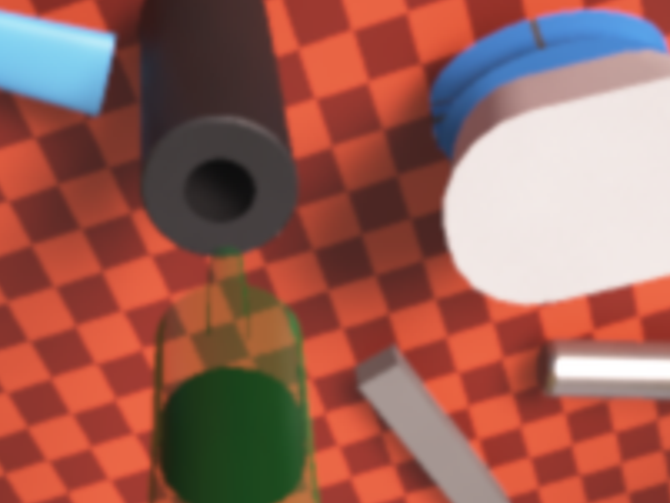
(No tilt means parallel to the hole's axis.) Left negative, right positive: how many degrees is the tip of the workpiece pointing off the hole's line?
2°
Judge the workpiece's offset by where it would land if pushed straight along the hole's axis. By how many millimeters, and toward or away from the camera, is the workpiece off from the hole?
4 mm away from the camera.
